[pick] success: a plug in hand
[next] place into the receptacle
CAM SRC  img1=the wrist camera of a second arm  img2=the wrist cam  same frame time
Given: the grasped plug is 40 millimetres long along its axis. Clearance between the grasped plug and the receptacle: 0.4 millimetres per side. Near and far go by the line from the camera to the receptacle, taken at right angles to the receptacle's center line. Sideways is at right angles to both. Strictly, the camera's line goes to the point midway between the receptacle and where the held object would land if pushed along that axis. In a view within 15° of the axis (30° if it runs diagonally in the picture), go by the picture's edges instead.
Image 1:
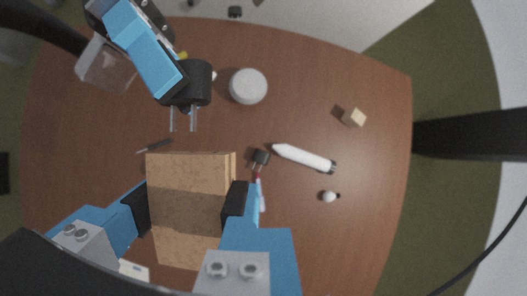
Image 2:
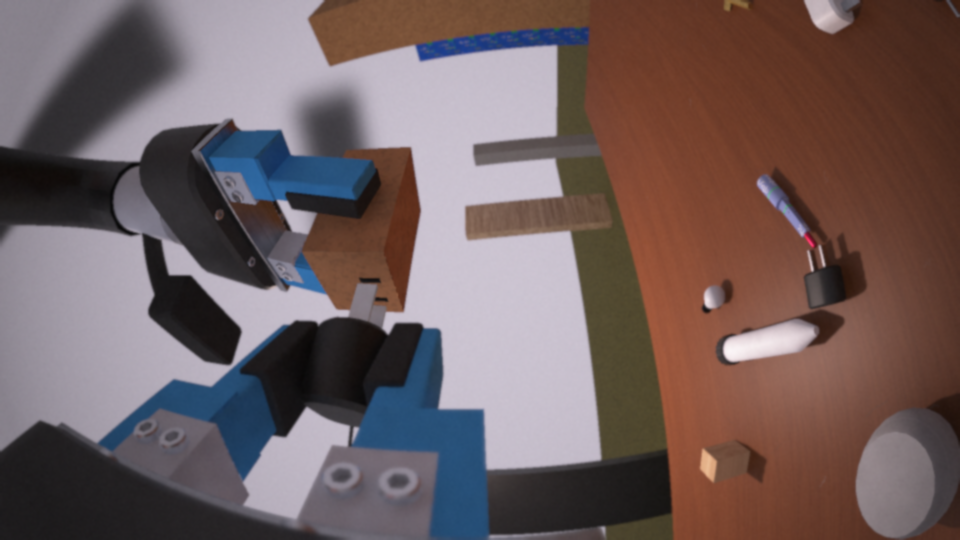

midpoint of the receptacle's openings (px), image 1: (203, 152)
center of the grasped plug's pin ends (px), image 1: (183, 132)
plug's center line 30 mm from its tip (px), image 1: (185, 80)
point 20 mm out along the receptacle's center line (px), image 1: (203, 114)
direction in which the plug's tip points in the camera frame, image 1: [-0.02, 1.00, 0.07]
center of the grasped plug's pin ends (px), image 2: (373, 295)
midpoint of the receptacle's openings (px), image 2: (374, 290)
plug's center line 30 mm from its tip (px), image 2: (352, 384)
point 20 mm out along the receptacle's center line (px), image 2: (364, 339)
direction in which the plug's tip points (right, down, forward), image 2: [0.06, -0.81, 0.59]
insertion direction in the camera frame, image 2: [0.02, -0.80, 0.59]
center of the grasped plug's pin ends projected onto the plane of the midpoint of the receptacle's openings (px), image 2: (379, 267)
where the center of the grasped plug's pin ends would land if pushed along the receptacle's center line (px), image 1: (183, 151)

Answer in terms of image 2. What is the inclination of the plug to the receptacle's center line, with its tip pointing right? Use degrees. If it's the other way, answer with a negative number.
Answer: 2

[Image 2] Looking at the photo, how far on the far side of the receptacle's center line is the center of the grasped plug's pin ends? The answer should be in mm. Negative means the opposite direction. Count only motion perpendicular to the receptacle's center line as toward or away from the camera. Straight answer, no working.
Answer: -14.9

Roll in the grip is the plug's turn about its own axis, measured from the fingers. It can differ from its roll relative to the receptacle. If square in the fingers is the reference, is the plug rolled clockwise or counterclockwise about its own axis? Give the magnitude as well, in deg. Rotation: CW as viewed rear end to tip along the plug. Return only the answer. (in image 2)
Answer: 0 degrees

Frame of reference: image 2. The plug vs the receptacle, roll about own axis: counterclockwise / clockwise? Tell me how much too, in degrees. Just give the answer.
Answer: 0 degrees
